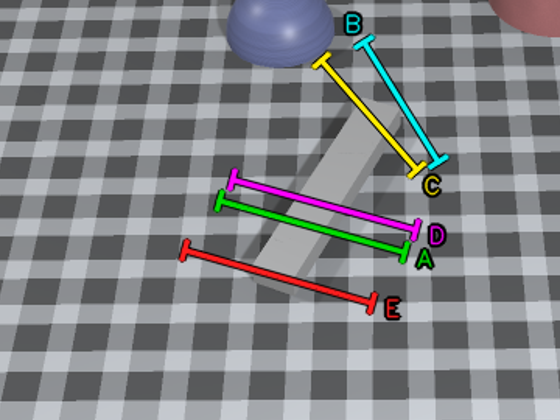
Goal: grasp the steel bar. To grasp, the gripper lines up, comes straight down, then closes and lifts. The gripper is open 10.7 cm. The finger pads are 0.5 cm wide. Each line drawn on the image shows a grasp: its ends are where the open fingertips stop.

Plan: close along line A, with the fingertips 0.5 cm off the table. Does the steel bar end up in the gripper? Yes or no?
Yes
